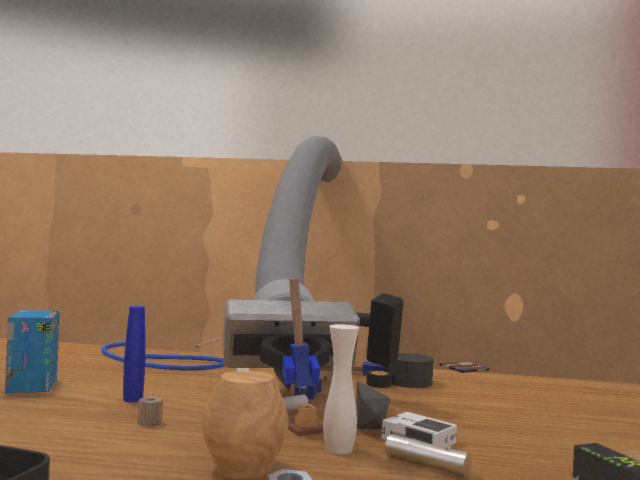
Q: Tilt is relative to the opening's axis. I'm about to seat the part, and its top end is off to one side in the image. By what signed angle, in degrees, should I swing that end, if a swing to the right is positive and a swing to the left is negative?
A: 7°
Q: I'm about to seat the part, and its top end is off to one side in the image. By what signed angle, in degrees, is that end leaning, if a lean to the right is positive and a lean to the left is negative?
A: -7°
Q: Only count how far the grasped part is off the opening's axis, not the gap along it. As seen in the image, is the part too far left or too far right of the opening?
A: Too far left
